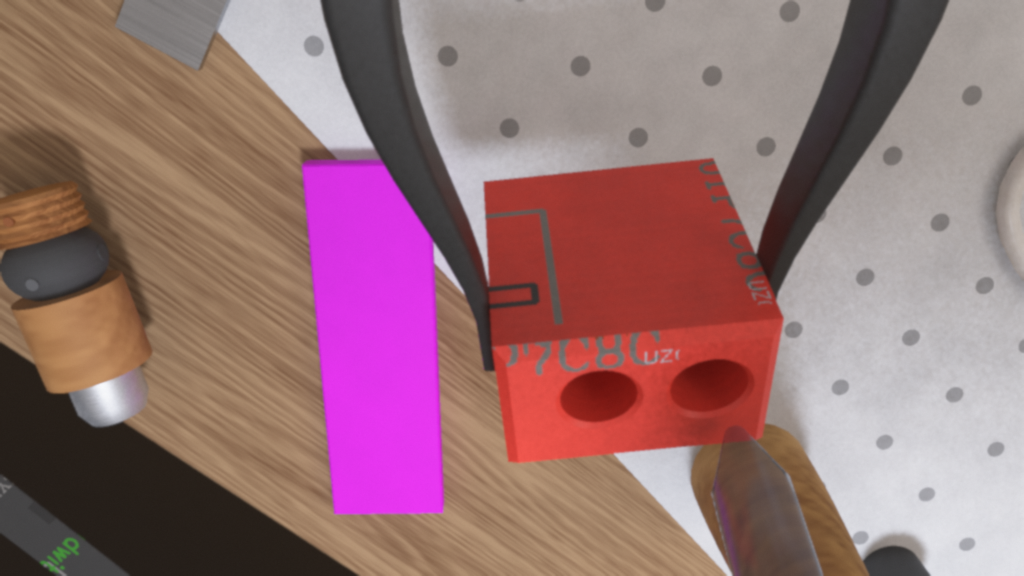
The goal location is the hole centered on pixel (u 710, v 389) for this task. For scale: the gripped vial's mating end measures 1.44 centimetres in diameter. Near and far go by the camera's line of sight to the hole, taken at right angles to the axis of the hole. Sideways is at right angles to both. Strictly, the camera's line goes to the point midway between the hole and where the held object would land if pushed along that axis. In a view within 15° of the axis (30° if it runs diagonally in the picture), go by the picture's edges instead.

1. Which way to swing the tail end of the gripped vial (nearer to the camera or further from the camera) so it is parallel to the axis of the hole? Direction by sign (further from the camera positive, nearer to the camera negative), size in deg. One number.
-2
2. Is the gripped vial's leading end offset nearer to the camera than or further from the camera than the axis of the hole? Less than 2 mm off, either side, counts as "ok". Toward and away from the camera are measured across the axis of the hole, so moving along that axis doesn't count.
Further
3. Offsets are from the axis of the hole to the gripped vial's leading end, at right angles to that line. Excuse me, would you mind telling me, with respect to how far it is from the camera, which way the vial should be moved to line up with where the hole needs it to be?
Nearer the camera
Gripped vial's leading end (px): (734, 431)
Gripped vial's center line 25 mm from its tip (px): (768, 547)
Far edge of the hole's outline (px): (718, 413)
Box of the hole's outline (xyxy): [671, 362, 749, 415]
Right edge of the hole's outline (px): (749, 378)
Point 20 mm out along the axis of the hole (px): (737, 476)
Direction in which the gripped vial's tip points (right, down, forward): [-0.04, -0.69, 0.72]
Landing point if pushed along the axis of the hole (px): (729, 416)
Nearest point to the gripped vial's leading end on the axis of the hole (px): (714, 403)
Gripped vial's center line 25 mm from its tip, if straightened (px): (771, 544)
